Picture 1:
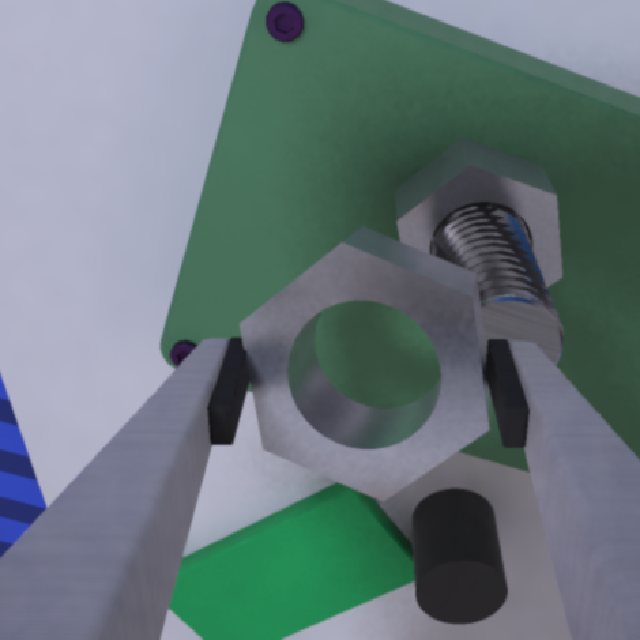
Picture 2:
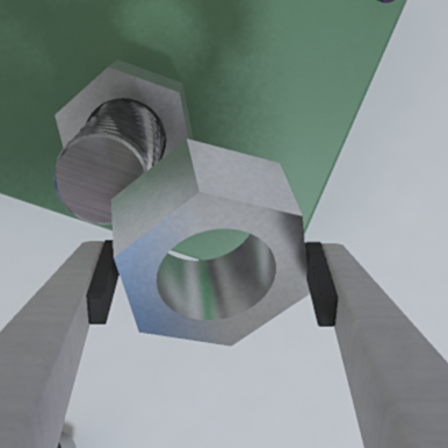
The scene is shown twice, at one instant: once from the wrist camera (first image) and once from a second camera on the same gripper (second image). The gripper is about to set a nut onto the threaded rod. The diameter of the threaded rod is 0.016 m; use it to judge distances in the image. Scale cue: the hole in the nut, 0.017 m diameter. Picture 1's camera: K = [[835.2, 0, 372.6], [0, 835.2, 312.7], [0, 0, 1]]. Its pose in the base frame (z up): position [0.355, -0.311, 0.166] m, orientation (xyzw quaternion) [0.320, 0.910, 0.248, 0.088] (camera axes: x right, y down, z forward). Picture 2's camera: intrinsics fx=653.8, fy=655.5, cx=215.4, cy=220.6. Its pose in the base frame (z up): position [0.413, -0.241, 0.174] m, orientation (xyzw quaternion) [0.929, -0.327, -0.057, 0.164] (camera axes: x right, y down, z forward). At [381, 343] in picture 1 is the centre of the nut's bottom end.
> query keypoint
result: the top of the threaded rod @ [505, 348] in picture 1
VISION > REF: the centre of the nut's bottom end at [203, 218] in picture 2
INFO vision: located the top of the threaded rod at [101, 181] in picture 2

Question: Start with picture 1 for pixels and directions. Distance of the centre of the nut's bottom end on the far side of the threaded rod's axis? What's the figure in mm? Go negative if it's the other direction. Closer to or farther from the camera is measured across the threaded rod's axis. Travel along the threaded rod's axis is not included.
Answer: -6.9

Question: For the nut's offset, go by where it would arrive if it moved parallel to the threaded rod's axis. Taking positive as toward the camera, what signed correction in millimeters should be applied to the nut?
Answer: -6.9 mm

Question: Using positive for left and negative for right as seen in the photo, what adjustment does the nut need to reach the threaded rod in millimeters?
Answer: -15.7 mm

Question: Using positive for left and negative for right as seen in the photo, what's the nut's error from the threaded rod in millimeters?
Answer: +15.7 mm

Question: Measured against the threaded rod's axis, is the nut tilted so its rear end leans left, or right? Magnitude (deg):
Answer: left, 6 deg

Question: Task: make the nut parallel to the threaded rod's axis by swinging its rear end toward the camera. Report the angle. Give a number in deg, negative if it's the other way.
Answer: -18

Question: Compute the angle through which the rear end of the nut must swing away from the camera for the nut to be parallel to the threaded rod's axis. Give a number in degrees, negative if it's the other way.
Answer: +18

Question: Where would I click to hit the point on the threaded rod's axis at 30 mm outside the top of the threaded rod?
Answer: [545, 507]

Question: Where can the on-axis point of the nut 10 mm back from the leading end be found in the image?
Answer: [368, 366]

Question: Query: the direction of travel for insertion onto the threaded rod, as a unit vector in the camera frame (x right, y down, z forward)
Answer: [0.00, -0.51, 0.86]

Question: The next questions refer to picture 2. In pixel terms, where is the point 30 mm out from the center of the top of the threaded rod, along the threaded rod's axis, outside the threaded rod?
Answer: [59, 253]

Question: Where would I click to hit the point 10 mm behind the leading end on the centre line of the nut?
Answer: [213, 260]

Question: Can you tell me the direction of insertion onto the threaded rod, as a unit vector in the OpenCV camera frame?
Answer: [0.00, -0.34, 0.94]

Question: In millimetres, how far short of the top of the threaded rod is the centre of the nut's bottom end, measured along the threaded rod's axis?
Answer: 5.8 mm

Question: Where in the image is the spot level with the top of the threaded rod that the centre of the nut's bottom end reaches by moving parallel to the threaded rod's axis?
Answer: [204, 206]

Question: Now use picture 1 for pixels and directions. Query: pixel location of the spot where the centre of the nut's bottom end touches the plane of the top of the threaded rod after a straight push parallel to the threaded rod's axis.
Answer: [381, 319]
